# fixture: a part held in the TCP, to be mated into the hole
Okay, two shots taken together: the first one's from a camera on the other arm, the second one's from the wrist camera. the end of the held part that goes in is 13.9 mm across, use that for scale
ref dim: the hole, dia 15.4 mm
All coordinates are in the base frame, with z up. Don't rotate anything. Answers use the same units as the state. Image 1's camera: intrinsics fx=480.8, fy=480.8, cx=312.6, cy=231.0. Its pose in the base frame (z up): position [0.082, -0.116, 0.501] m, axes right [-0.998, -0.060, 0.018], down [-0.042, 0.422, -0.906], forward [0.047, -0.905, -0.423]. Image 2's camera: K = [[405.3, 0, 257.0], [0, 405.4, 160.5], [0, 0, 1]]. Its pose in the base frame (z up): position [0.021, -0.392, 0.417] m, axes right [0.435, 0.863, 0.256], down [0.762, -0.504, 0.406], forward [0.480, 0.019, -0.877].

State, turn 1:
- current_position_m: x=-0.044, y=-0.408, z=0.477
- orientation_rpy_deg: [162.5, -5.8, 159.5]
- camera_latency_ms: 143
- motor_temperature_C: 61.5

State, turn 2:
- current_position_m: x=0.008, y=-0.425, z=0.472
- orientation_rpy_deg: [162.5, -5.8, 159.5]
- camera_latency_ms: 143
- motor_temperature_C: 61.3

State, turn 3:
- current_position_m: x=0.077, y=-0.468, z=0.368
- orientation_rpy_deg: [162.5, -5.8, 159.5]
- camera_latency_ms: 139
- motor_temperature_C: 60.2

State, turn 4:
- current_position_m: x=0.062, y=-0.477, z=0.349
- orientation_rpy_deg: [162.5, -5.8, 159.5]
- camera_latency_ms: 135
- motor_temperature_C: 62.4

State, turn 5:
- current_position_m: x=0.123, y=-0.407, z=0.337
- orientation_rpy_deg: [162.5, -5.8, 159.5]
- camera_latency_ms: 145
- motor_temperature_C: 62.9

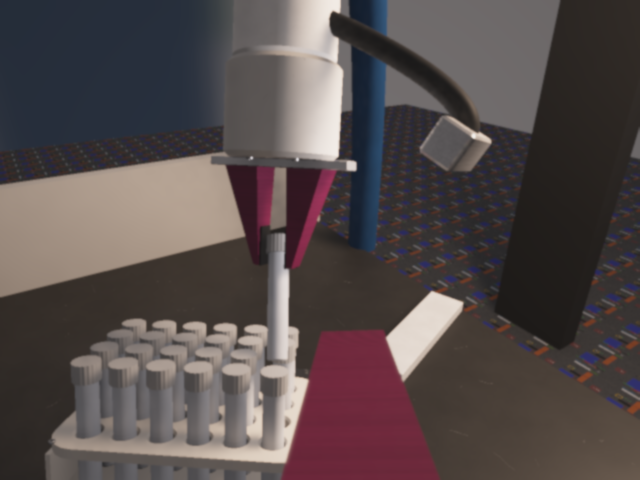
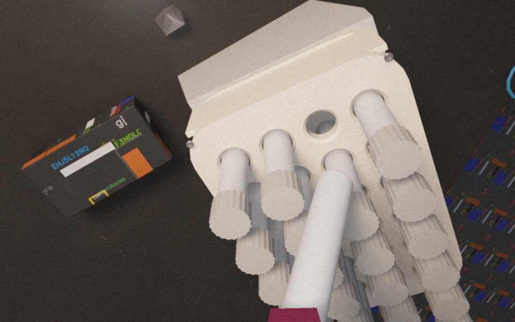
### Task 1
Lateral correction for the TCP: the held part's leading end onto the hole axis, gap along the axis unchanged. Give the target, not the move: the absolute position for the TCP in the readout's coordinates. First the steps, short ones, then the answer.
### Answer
Now at x=0.123, y=-0.407, z=0.337
Move by x=-0.001, y=0.001, z=0.000
x: 0.123 - 0.001 = 0.122
y: -0.407 + 0.001 = -0.406
z: 0.337 + 0.000 = 0.337
=> x=0.122, y=-0.406, z=0.337
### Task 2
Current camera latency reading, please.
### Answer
145 ms
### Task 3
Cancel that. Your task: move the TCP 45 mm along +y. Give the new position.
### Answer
x=0.123, y=-0.362, z=0.337
